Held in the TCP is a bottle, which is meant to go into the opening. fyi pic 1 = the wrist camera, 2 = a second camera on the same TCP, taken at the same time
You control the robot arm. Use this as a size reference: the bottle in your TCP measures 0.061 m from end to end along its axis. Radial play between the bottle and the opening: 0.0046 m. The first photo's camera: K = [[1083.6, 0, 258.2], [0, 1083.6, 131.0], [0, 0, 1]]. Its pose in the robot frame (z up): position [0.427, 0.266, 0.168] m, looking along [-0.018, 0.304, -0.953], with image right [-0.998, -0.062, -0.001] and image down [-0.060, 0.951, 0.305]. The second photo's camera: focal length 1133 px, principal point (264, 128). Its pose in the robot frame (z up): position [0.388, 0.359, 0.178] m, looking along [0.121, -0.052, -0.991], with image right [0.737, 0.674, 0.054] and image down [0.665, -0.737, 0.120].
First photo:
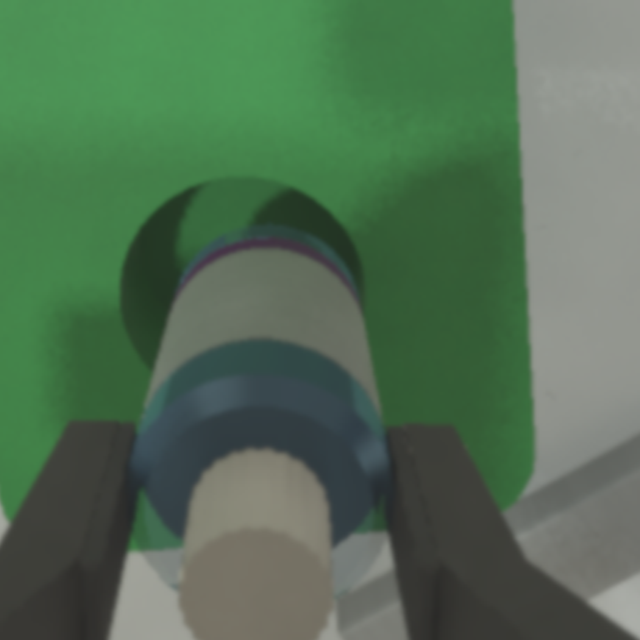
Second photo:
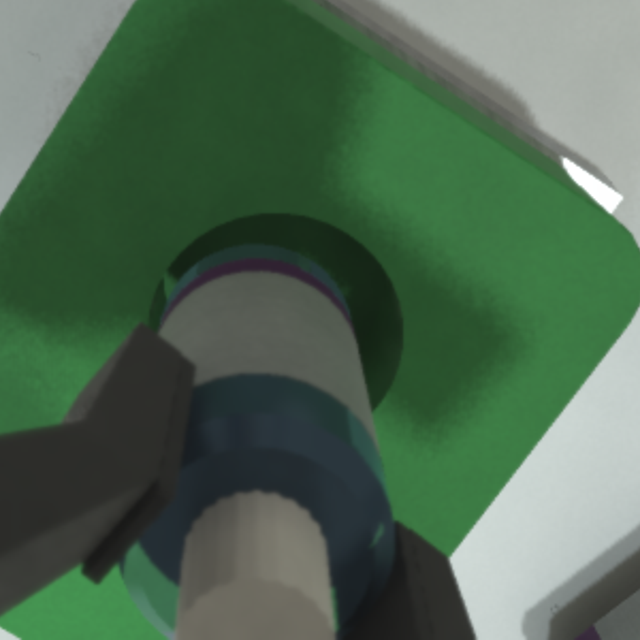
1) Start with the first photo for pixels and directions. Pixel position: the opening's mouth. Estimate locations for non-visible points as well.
(242, 296)
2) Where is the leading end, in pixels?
(267, 307)
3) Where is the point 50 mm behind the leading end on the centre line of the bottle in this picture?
(258, 517)
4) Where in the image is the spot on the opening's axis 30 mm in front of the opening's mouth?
(234, 394)
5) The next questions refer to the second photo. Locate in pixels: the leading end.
(256, 330)
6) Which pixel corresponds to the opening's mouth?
(275, 336)
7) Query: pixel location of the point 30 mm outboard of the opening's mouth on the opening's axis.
(277, 447)
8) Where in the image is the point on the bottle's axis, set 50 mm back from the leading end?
(255, 562)
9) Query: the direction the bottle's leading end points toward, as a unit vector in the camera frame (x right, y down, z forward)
[-0.01, -0.21, 0.98]
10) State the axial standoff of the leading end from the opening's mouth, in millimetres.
3.6 mm
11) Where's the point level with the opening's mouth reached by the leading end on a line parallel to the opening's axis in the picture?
(256, 319)
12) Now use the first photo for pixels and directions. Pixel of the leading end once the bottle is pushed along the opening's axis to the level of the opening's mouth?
(267, 298)
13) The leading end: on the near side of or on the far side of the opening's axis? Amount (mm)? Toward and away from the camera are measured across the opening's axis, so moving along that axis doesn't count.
Far side, 0.1 mm
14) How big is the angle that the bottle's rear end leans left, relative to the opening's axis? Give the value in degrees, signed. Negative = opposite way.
1
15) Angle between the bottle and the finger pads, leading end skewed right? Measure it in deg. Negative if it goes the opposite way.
1
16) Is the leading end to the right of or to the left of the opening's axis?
Right
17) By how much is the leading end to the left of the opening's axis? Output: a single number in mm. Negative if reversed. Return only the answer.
-3.4
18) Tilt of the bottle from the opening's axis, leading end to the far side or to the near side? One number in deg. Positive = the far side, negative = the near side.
0
